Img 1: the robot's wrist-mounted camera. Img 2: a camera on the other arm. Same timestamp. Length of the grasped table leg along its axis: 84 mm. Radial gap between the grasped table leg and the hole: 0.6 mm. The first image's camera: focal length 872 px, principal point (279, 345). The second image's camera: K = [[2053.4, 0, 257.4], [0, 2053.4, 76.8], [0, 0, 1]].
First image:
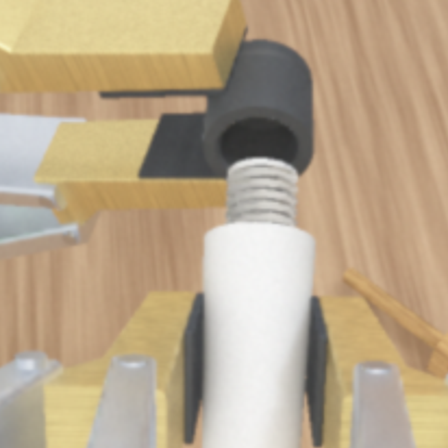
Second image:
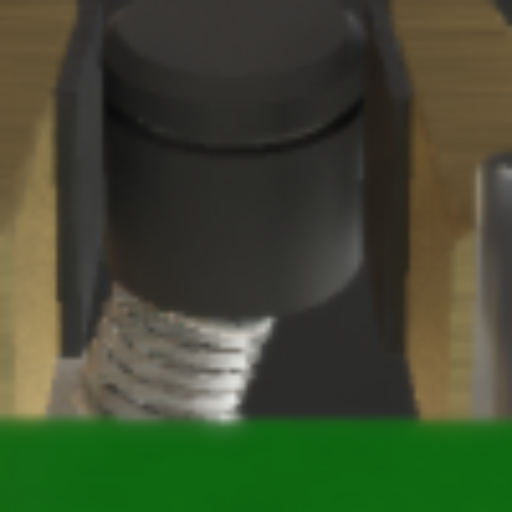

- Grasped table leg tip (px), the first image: (262, 173)
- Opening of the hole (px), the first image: (258, 150)
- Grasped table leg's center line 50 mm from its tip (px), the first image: (253, 397)
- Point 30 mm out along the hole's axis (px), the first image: (255, 254)
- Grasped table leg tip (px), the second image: (202, 283)
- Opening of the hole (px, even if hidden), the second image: (232, 249)
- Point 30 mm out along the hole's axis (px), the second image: (232, 498)
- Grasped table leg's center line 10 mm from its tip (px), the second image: (166, 369)
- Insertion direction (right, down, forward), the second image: [0.01, -0.89, -0.46]
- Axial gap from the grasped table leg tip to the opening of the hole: 4.2 mm
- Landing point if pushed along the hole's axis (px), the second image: (201, 247)
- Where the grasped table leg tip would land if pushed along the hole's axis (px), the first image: (263, 159)

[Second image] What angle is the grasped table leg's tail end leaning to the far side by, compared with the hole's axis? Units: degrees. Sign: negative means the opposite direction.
-6

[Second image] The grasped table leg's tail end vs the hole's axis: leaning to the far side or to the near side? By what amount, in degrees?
Near side, 6°

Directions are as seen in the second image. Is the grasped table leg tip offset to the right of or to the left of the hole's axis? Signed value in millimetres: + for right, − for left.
-3.0

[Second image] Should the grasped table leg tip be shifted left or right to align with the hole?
Right

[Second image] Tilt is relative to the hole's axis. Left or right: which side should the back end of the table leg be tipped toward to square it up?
Right
